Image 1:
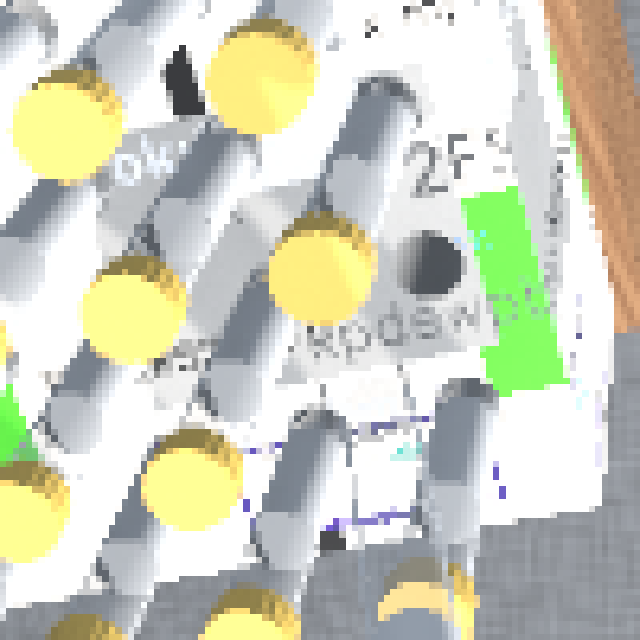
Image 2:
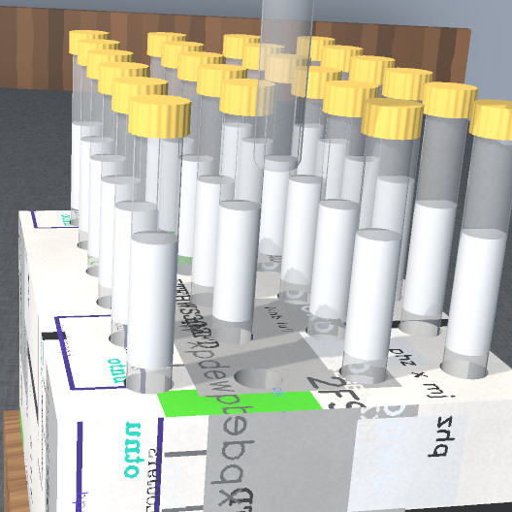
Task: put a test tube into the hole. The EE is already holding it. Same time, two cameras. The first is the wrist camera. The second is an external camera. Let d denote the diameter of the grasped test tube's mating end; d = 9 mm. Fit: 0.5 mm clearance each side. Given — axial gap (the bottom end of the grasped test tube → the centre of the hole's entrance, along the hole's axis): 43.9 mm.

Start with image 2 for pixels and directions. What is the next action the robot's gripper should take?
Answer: Swing the test tube's back end 12 degrees away from the viewer, pivoting on its tip. Move the test tube 0.9 mm toward the viewer. Then push it straight in.
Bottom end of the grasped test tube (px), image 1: (378, 407)
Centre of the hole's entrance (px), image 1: (427, 265)
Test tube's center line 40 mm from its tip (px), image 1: (407, 592)
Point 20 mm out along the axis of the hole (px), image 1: (410, 326)
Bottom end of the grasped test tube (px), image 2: (276, 163)
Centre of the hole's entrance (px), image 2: (258, 378)
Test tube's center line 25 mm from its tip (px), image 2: (286, 32)
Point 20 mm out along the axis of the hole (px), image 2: (265, 284)
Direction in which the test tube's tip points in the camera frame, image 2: [-0.02, 0.87, 0.50]
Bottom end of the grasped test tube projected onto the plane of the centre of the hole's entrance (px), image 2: (260, 376)
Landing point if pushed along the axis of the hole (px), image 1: (420, 262)

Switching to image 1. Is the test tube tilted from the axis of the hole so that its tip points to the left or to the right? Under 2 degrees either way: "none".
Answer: Left

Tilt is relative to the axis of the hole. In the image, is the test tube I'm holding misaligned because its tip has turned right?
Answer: No
